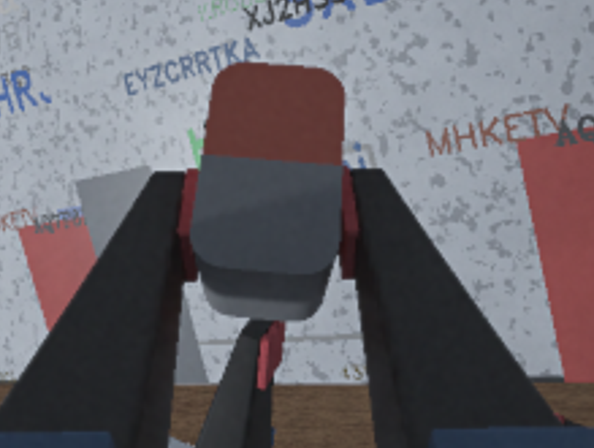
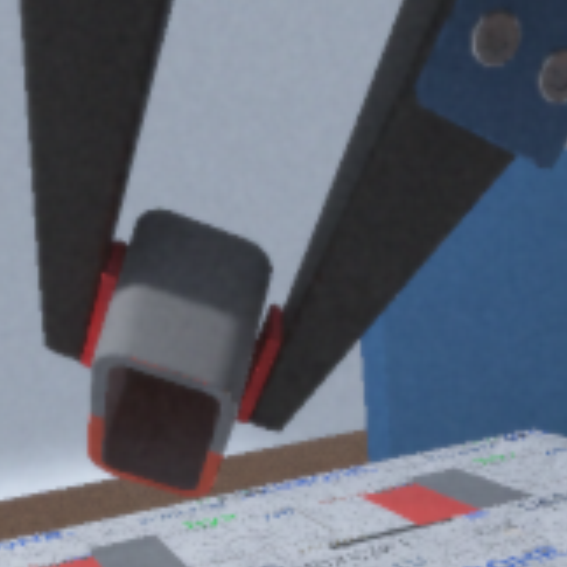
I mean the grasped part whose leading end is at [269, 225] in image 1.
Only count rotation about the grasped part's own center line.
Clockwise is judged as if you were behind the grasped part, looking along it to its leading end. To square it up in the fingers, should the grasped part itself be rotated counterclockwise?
Yes
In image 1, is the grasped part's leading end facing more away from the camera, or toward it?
Away
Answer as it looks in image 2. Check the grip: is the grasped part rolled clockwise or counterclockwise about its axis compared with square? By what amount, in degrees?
Counterclockwise, 5.7°
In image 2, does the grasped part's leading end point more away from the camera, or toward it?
Toward
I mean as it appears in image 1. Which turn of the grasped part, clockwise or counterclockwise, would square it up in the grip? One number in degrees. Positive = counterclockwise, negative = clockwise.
+5.7
